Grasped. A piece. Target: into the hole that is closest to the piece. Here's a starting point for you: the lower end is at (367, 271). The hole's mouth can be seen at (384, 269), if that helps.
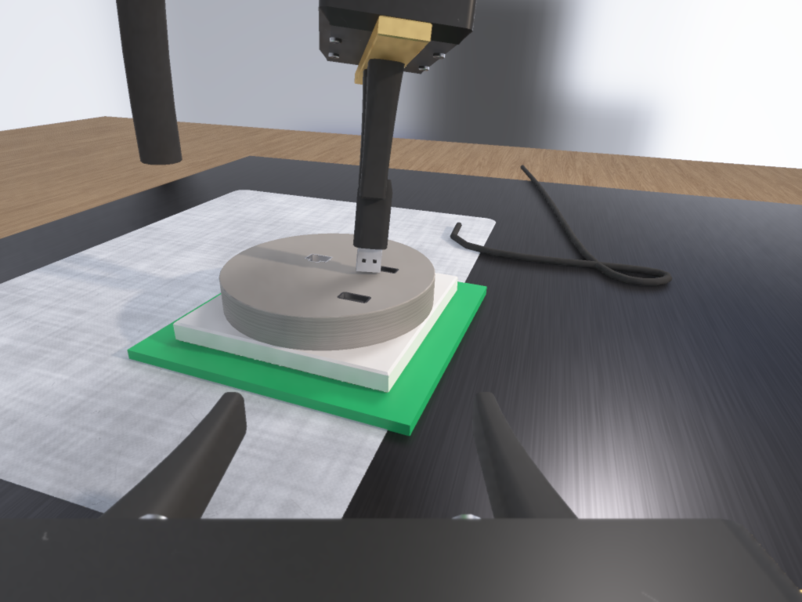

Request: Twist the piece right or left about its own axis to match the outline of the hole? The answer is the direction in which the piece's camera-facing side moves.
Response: Left

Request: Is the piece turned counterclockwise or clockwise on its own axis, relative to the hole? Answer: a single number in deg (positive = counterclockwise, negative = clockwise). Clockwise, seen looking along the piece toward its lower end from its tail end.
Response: 28

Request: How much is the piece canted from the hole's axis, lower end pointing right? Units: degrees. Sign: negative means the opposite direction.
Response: -5

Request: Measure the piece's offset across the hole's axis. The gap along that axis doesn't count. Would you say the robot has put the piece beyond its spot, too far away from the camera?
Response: No

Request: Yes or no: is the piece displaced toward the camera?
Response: Yes

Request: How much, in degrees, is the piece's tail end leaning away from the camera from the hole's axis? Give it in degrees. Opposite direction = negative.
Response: 11

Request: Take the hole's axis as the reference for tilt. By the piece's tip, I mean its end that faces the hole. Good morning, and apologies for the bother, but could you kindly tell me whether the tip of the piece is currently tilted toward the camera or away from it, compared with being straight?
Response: Toward

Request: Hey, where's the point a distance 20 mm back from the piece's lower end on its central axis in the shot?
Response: (371, 231)

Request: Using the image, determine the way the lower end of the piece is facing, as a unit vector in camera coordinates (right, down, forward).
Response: [-0.11, 0.96, 0.26]

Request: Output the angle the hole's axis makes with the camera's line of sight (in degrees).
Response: 67

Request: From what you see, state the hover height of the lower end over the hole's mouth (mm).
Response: 1.1

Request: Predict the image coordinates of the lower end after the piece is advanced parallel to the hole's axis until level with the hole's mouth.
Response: (367, 273)

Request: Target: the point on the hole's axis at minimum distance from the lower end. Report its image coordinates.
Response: (384, 267)

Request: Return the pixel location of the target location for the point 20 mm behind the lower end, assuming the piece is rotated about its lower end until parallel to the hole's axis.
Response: (367, 232)
